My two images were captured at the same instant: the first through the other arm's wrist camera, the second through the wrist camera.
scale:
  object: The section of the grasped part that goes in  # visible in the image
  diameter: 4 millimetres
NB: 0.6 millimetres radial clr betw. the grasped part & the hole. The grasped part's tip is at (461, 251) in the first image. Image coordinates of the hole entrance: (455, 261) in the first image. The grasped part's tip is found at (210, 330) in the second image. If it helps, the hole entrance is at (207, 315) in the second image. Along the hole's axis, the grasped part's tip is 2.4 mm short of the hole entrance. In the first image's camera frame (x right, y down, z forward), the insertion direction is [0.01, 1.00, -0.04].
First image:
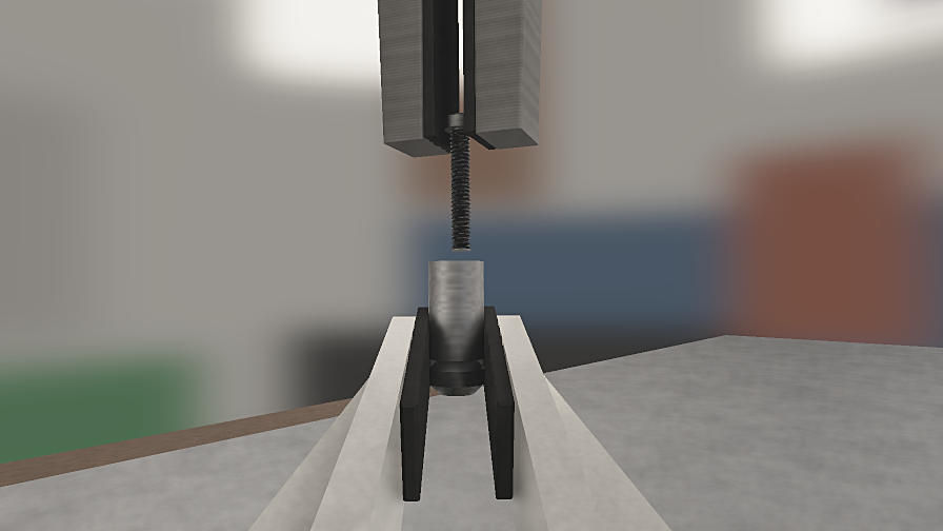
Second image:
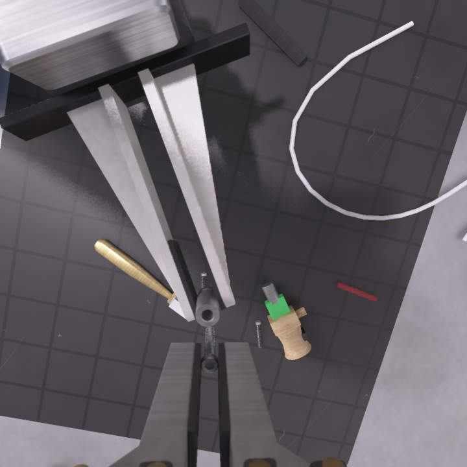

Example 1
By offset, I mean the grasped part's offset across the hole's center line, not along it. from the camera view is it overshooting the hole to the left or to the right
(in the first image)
to the right

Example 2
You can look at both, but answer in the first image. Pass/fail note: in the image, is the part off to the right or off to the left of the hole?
Off to the right

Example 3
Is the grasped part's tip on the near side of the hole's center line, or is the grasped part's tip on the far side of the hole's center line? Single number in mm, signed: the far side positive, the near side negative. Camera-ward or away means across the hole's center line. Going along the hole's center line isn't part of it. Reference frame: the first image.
5.7
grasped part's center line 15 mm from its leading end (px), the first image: (460, 174)
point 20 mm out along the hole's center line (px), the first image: (455, 154)
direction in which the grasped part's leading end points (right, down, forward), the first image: [0.01, 1.00, -0.04]
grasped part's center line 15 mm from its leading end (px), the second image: (209, 348)
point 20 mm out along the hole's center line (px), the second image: (206, 338)
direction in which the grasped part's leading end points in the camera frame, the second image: [-0.06, -0.20, 0.98]
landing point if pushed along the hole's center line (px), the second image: (210, 328)
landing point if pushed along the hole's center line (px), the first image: (461, 263)
